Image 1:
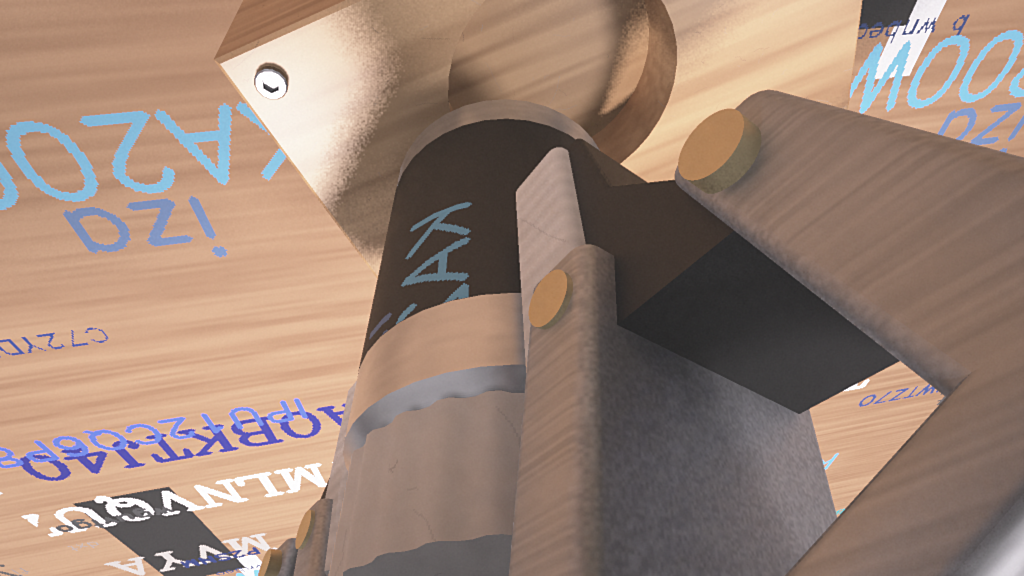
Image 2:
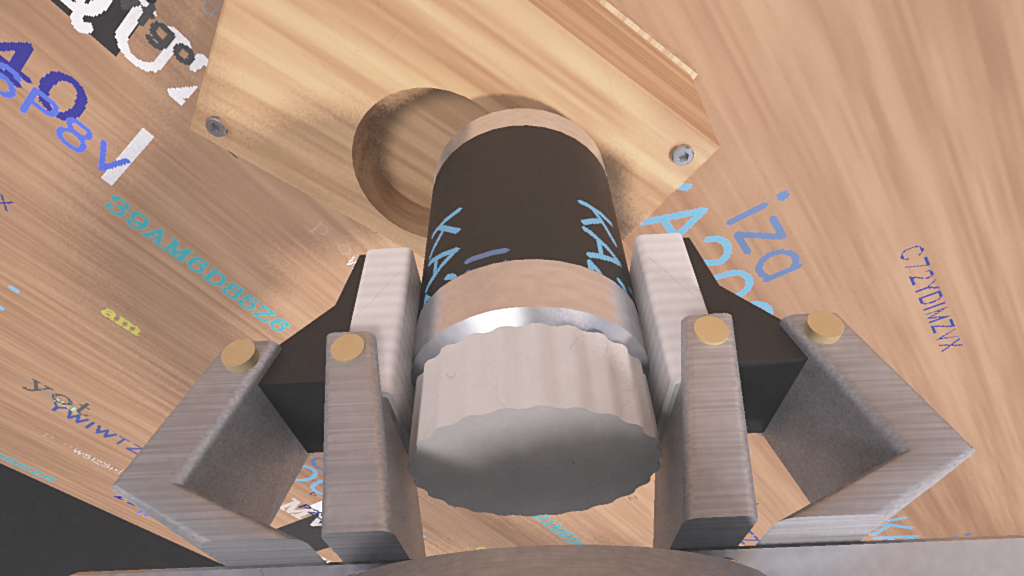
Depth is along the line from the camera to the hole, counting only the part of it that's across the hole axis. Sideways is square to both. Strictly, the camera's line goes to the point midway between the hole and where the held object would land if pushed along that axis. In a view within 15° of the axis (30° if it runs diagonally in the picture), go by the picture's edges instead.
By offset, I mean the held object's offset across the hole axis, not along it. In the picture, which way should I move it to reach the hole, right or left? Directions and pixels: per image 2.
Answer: left

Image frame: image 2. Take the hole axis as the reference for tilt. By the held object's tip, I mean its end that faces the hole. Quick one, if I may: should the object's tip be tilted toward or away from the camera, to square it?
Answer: Away

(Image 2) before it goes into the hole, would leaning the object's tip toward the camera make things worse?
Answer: yes

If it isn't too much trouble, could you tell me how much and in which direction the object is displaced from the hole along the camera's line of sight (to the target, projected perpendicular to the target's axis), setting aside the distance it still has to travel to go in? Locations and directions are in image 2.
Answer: 6.5 mm toward the camera

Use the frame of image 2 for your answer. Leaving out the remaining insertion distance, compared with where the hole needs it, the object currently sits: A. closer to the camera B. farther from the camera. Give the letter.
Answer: A

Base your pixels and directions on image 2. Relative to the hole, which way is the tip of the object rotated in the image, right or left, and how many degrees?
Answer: Left, 8 degrees

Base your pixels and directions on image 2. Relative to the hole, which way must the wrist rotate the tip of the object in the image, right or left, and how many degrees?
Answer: Right, 8 degrees
